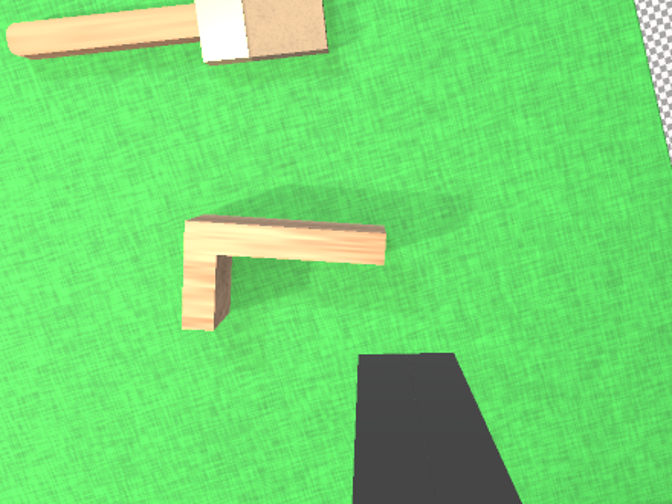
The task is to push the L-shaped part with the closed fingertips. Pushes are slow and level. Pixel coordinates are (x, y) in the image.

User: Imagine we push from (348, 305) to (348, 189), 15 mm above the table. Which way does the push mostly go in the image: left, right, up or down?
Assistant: up

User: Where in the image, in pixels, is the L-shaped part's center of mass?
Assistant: (266, 251)

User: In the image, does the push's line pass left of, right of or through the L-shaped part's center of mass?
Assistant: Right of it

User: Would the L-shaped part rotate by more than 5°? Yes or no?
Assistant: Yes
